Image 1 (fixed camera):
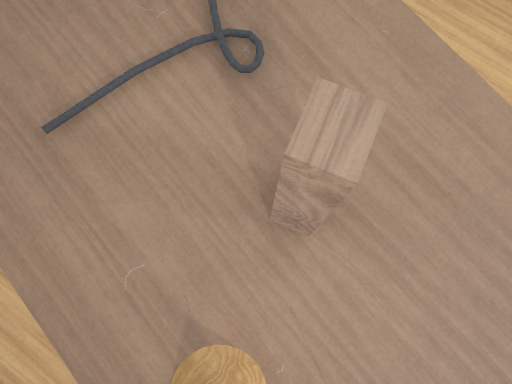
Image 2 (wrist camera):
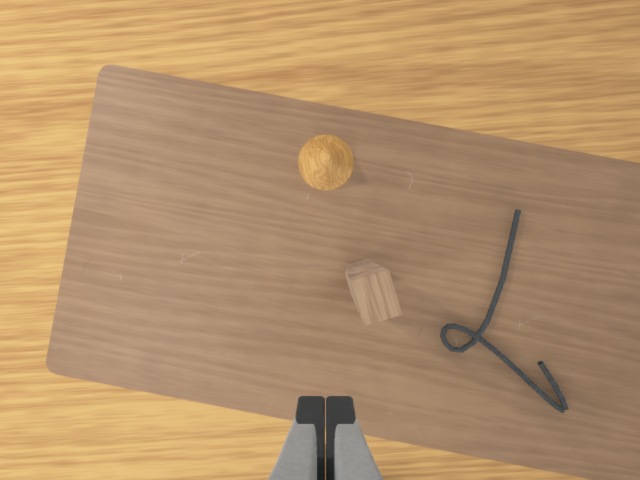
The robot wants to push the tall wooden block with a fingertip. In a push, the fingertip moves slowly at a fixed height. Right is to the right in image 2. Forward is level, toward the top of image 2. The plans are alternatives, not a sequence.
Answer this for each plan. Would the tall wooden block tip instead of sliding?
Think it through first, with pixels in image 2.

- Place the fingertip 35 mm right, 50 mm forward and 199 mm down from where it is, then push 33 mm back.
Center of mass: (366, 285)
Path: (368, 240) to (368, 281)
The push is 75 mm up, and the edge of the base is 17 mm past the center of mass.
Tipping takes table friction over about 0.2, and most tables have more.
Answer: Yes

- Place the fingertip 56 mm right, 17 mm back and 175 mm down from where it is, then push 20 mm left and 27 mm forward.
Center of mass: (366, 285)
Path: (400, 329) to (372, 292)
The push is 99 mm up, and the edge of the base is 18 mm past the center of mass.
Tipping takes table friction over about 0.2, and most tables have more.
Answer: Yes
